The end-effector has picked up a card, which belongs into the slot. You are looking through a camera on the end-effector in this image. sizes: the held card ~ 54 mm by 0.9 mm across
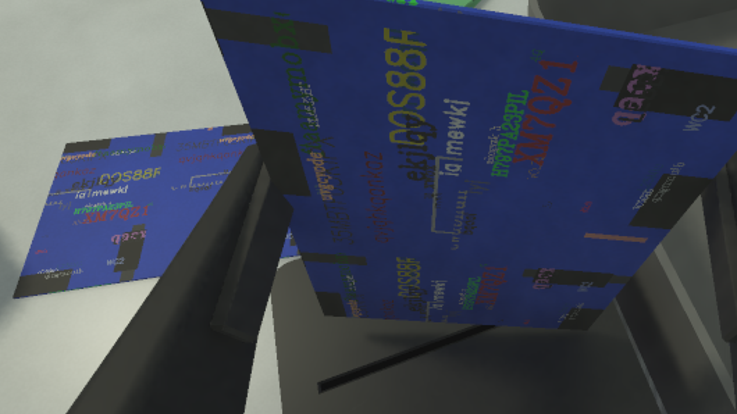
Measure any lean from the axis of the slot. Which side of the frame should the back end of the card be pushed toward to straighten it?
Left
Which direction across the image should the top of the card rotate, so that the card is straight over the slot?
Left
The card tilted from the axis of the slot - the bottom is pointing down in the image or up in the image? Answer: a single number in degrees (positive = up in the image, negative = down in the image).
-3
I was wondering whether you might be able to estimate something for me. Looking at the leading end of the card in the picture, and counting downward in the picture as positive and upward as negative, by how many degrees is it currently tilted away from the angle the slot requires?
+3°
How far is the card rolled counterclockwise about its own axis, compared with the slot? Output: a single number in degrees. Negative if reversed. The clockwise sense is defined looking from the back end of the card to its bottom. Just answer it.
-21
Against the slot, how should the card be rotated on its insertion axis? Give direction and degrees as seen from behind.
Anticlockwise 21°
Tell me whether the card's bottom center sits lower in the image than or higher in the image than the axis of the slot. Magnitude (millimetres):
2.1 mm higher
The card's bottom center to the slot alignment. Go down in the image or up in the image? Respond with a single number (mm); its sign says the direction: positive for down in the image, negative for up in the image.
2.1
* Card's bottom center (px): (461, 321)
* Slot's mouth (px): (453, 338)
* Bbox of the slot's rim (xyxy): [324, 293, 568, 389]
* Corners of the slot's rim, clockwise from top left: (324, 382), (566, 293), (568, 299), (325, 389)
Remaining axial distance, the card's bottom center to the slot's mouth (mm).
Can't tell exactly when looking along the axis: about 0 to 12 mm. A look from the side would help.
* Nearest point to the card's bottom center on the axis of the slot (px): (451, 331)
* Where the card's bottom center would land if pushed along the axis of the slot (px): (462, 328)
